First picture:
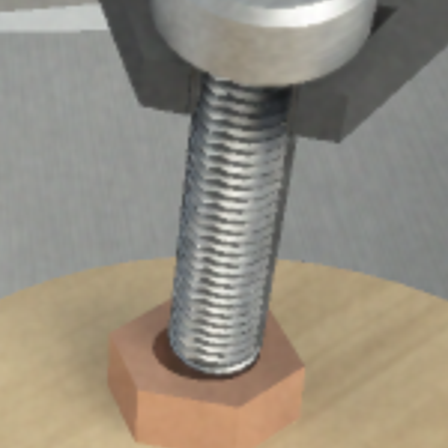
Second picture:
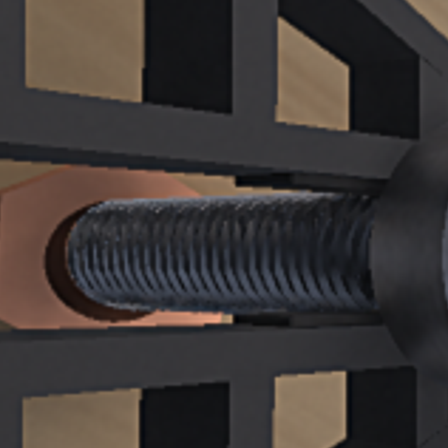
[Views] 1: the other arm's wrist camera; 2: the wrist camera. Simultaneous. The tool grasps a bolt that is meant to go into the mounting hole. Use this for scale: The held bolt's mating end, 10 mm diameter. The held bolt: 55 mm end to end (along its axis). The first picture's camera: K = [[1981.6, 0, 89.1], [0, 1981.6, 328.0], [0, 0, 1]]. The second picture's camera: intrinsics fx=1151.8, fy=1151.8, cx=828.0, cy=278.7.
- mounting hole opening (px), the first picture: (206, 349)
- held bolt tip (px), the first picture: (215, 338)
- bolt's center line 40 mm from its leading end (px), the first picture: (252, 66)
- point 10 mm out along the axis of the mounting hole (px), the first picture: (212, 269)
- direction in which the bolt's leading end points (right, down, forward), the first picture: [-0.03, 0.60, 0.80]
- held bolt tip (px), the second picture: (121, 254)
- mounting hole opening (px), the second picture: (117, 261)
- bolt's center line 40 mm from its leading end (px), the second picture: (416, 255)
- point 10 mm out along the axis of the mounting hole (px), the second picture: (139, 270)
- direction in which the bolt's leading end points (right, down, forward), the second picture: [-0.85, -0.01, 0.52]
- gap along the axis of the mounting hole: 1.6 mm
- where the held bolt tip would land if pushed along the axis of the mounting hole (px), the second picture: (118, 252)
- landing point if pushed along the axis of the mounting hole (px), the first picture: (214, 350)
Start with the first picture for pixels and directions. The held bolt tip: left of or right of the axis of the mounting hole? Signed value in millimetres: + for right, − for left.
0.8
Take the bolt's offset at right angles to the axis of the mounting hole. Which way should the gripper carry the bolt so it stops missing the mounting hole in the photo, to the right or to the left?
It should carry it to the left.
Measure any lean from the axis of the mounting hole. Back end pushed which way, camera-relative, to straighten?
Away from the camera.
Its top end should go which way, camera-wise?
Away from the camera.
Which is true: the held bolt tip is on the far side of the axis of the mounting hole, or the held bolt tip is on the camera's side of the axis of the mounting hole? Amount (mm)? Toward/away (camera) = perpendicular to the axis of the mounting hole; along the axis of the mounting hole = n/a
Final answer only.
camera's side, 0.1 mm
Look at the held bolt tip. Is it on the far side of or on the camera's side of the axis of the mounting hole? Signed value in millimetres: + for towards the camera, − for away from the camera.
0.1
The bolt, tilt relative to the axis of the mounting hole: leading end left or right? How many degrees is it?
left, 2 deg
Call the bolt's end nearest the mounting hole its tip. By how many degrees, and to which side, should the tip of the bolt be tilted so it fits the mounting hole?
2° to the right
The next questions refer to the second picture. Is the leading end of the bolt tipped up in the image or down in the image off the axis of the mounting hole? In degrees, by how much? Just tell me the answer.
down, 3 deg
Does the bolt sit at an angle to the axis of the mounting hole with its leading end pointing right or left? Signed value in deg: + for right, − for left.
-18
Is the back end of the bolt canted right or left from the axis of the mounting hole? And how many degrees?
right, 18 deg
